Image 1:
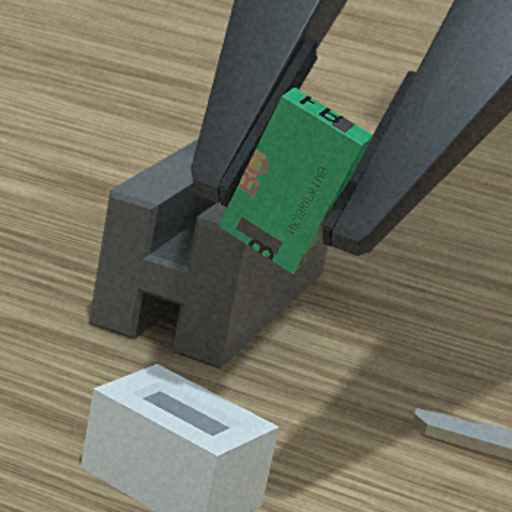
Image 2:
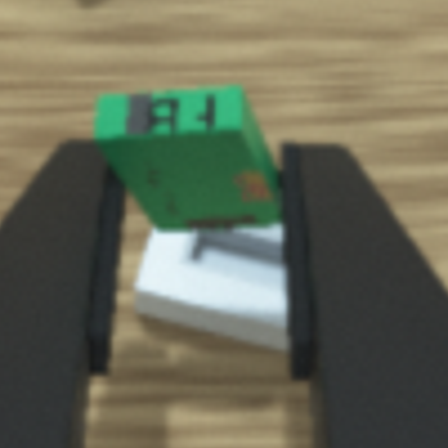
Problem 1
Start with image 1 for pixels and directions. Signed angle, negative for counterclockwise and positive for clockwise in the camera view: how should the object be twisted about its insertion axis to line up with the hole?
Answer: 14°
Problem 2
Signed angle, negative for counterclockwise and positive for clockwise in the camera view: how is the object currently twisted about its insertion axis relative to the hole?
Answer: -14°
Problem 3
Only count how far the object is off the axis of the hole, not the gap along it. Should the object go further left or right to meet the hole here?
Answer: left
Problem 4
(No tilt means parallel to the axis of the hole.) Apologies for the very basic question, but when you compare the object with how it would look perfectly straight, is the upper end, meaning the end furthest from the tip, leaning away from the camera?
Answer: No
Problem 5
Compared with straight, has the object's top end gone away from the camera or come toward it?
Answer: Toward
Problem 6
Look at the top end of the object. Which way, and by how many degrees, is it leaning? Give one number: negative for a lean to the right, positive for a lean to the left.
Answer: -13°
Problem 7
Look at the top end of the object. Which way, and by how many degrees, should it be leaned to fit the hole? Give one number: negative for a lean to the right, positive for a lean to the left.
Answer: +13°
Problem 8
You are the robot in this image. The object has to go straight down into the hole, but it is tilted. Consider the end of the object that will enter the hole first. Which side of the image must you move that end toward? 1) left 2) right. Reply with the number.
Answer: 2
